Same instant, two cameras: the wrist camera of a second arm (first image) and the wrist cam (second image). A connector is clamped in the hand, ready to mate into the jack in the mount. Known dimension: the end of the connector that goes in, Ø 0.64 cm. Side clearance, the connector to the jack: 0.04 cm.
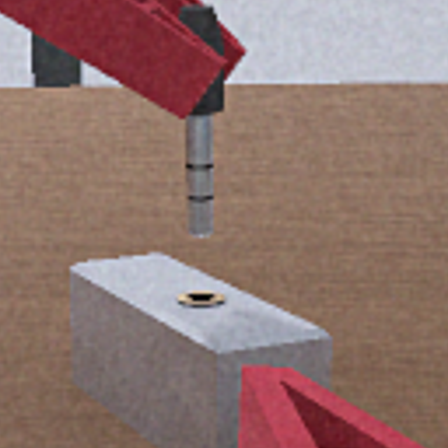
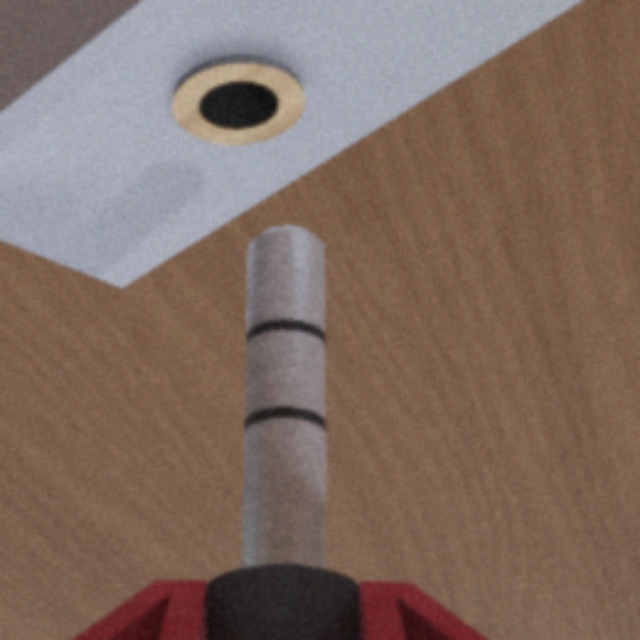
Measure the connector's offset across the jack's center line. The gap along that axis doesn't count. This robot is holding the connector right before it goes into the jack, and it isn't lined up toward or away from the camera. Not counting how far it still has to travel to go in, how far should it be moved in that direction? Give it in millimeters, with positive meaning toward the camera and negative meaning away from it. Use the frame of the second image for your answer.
-0.9 mm

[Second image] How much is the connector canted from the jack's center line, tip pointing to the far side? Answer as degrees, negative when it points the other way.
-1.2

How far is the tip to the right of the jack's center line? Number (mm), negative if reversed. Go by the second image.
3.1

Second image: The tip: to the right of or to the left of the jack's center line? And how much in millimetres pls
Right, 3.1 mm

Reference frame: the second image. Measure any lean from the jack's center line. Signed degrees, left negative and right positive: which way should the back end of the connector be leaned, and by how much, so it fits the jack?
+4.6°

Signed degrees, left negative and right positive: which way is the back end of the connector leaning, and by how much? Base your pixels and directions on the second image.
-4.6°
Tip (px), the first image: [200, 234]
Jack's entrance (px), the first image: [201, 297]
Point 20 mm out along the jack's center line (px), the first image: [200, 213]
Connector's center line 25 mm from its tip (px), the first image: [199, 130]
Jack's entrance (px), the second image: [239, 105]
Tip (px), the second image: [286, 239]
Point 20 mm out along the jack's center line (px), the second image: [253, 306]
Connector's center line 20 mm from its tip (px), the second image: [284, 464]
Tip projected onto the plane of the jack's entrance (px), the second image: [274, 96]
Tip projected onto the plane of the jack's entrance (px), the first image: [201, 293]
